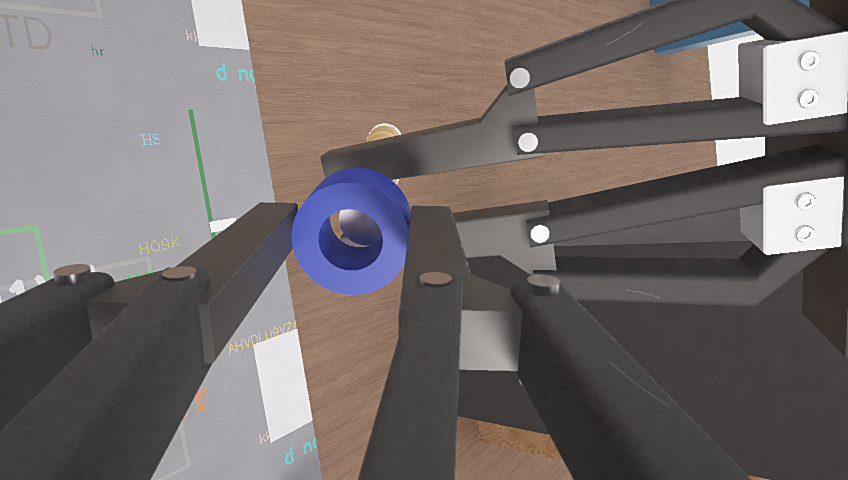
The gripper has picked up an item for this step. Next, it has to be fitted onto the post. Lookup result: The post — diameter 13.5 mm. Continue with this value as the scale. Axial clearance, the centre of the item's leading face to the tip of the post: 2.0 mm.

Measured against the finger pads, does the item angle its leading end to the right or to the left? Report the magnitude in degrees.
0°
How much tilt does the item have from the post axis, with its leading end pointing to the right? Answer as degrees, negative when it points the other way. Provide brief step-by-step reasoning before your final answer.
Leading end at (358, 219)
10 mm back along its center line: (353, 232)
If it were straight, that would be at (355, 232)
The difference has a component of 1.5 px to the left
At about 4.41 px/mm, that's 1.5 / 4.41 = 0.3 mm
Its rear end leans asin(0.3 / 10) = 2° that way, so its leading end points to the right
Final answer: 2
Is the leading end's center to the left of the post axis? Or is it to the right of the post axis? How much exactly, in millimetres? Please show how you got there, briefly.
Leading end at (358, 219), post at (366, 219)
Gap along the axis ≈ 2.0 mm
Pushed straight on, it lands at (359, 217)
Its miss has a component of 7.0 px to the left
Scale that way ≈ 4.05 px/mm
Offset = 7.0 / 4.05 = 1.7 mm
Final answer: 1.7 mm left
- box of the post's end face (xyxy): [339, 193, 393, 245]
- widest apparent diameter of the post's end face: 54 px
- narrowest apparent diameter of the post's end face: 51 px
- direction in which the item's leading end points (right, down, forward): [0.01, -0.31, 0.95]
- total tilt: 2°
